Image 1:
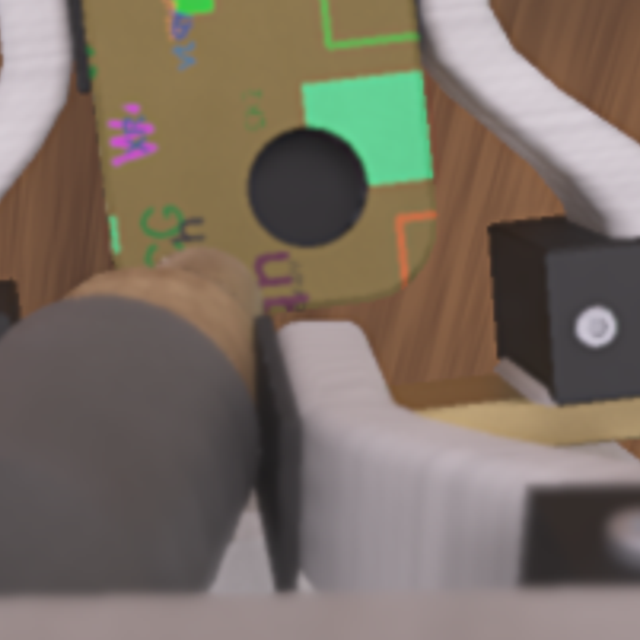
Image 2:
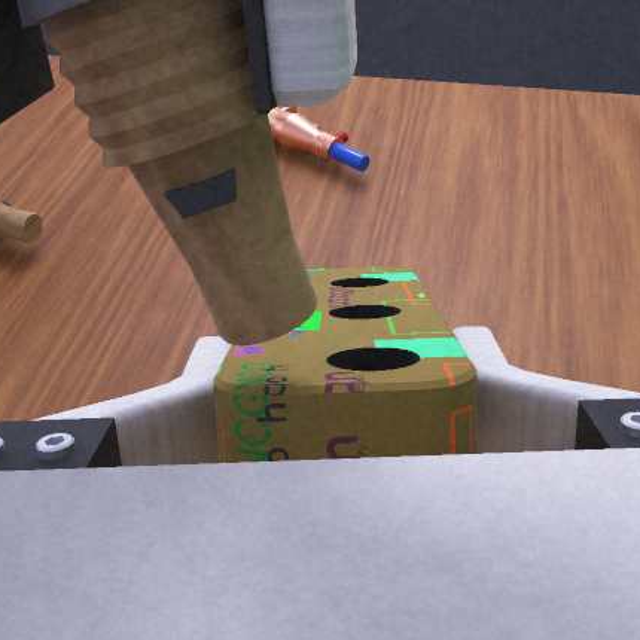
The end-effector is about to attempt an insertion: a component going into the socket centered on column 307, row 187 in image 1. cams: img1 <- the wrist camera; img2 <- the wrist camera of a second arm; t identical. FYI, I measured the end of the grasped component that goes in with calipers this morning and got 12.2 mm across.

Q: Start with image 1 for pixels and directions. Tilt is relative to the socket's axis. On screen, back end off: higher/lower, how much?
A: Lower, 14°
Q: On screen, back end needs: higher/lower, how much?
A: Higher, 14°
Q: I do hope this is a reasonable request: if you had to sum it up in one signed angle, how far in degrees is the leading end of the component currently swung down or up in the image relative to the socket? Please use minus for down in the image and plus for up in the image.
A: +14°
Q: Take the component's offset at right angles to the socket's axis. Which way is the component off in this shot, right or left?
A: It's off to the left.
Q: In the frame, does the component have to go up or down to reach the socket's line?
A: It has to go up in the frame.
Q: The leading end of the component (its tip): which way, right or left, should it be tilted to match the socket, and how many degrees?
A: Left, 14°
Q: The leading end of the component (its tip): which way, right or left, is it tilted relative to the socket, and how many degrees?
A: Right, 14°
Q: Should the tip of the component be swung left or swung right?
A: It should be swung left.
